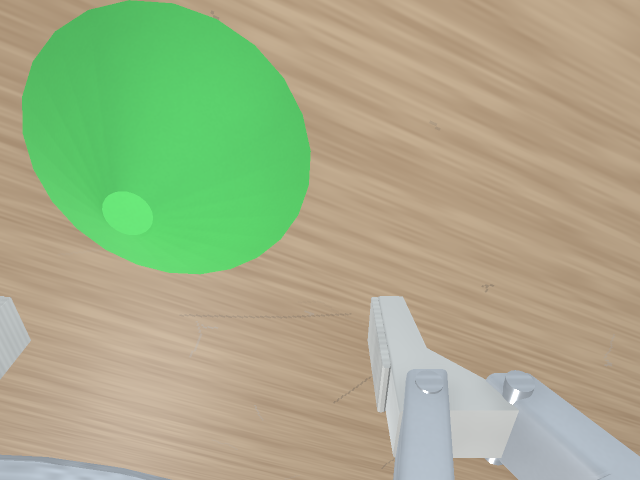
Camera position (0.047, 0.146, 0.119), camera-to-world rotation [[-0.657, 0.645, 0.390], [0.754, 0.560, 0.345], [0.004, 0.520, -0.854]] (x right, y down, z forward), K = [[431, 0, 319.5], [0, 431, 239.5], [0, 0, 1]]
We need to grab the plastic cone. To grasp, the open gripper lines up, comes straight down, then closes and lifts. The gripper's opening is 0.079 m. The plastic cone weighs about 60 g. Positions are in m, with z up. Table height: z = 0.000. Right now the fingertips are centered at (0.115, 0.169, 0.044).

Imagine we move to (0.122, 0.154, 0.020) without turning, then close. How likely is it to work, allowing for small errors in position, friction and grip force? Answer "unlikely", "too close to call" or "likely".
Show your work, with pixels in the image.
Open fingertips: (11, 244) and (303, 244)
Their height above the table: 0.020 m
Way in: clear.
The fingers overlap it by 0.009 m from their tips.
They meet a corner or a slope.
That's too steep for friction to hold.
Answer: unlikely

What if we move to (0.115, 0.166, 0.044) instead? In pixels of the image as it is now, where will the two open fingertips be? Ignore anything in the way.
(12, 313) and (362, 313)
